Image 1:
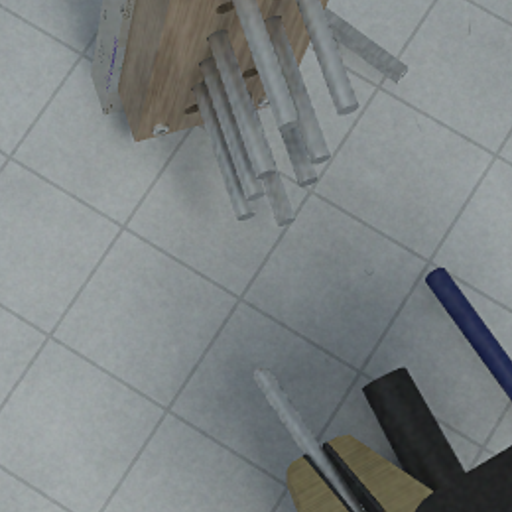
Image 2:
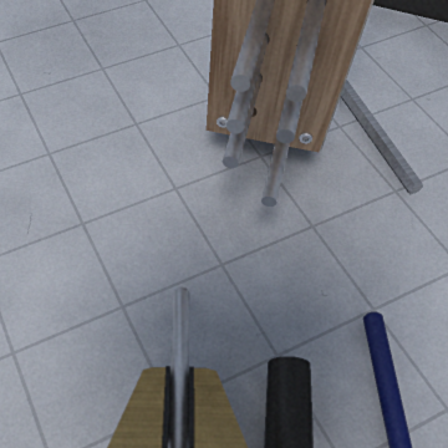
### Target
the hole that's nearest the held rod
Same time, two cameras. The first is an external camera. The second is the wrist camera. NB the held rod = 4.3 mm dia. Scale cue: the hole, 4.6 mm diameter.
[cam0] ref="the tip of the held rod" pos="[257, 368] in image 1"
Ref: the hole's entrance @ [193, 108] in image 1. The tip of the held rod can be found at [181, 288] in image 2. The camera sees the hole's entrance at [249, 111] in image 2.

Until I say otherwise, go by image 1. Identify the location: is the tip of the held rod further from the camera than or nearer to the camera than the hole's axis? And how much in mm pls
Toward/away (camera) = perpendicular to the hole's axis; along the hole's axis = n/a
1.4 mm further

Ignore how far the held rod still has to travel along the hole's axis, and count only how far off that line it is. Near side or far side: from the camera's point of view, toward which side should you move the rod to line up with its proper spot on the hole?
Near side

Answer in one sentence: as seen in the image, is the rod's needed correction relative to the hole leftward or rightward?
Its needed correction is rightward.

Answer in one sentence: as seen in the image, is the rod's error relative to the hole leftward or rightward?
Its error is leftward.

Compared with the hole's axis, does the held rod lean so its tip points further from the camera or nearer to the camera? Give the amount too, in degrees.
1° further

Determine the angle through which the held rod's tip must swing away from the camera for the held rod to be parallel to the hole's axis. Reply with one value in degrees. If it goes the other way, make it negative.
-1

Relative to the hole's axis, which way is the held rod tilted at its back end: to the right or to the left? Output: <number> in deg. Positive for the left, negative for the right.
-15

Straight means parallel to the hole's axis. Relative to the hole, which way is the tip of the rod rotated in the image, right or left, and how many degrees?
Left, 15 degrees
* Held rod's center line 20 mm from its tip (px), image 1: [306, 441]
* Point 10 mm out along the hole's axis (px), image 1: [206, 146]
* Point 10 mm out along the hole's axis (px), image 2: [243, 134]
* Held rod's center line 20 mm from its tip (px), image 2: [180, 359]
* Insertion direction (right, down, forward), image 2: [0.25, -0.86, 0.45]
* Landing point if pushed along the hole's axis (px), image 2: [233, 115]
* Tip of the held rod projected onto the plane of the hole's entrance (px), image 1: [172, 118]

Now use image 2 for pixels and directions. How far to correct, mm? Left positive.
-4.4 mm

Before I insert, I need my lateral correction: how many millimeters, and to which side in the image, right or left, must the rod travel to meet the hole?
4.4 mm, right

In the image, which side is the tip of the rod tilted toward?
Left

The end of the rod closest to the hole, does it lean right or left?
It leans left.
